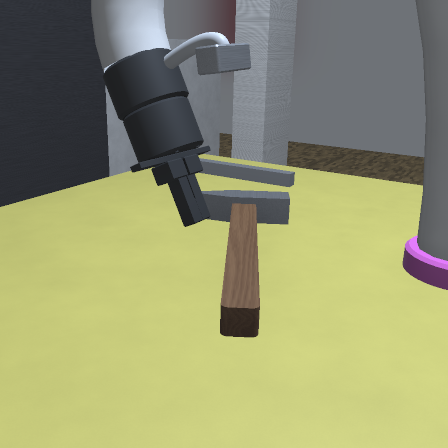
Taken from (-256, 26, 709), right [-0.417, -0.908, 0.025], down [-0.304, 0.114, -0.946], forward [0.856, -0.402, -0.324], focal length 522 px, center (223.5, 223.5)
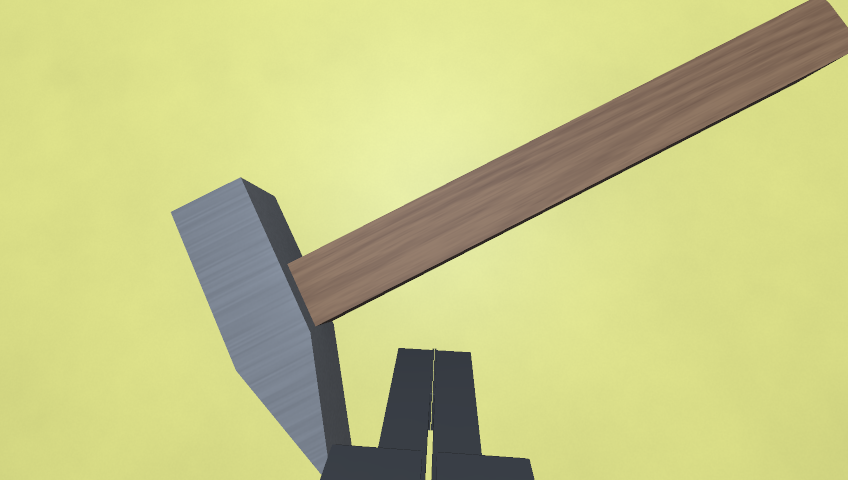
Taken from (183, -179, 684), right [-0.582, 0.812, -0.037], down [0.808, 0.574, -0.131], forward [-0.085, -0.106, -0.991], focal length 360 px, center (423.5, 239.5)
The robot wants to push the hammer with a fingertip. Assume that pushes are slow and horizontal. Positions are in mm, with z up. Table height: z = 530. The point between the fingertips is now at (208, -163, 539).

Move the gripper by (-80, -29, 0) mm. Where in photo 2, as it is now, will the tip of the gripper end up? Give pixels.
(489, 160)

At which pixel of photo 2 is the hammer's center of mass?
(308, 284)

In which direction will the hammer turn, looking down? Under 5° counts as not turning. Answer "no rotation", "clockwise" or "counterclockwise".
counterclockwise

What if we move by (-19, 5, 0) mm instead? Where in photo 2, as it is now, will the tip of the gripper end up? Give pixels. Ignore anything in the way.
(472, 332)

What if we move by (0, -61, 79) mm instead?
(165, 255)

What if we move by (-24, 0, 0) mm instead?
(469, 312)
